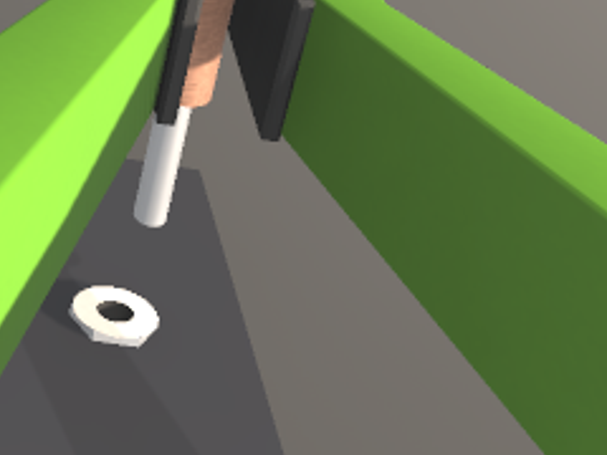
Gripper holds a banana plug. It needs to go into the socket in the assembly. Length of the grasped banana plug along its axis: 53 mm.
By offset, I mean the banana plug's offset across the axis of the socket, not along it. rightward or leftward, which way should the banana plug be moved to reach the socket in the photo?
leftward
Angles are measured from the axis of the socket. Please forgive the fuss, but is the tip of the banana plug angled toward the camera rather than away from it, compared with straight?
No
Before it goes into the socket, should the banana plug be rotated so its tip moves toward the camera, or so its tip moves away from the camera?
It should be rotated so its tip moves toward the camera.
